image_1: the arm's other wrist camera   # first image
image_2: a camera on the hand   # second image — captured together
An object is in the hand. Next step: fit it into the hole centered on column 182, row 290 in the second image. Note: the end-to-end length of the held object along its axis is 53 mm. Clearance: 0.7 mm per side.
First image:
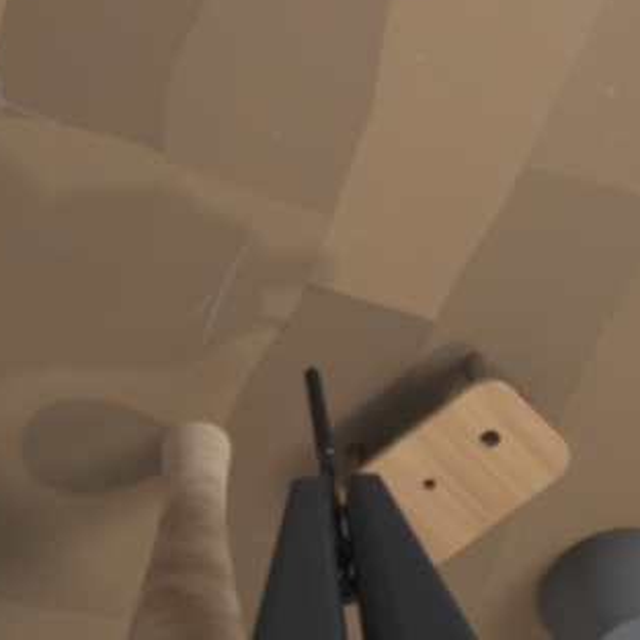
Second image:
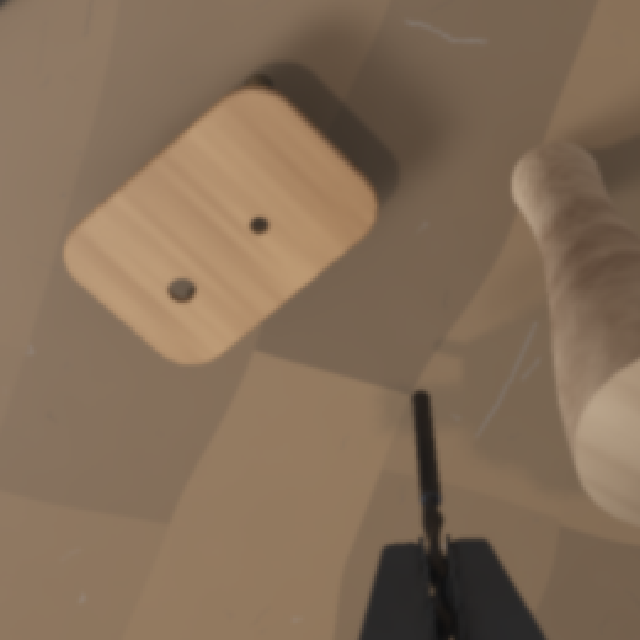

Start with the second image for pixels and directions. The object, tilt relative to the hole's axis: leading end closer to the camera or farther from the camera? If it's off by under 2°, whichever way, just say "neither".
neither
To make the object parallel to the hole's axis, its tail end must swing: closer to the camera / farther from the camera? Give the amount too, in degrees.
1° closer
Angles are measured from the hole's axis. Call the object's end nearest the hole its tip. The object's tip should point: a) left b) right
a
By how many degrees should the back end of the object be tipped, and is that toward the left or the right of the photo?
2°, toward the right.
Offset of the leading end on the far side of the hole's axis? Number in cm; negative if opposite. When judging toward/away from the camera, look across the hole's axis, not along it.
1.95
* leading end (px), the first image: (311, 373)
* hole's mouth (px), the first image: (489, 439)
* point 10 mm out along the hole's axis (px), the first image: (503, 474)
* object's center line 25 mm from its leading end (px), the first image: (327, 463)
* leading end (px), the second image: (420, 396)
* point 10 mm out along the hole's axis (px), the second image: (174, 325)
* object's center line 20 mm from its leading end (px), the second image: (429, 484)
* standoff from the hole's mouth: 0.23 cm
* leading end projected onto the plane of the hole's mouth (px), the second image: (419, 388)
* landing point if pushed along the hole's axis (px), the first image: (310, 366)
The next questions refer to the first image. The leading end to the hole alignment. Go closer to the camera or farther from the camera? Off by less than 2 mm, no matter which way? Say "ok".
farther
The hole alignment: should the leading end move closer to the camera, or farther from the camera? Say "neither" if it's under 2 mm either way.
farther
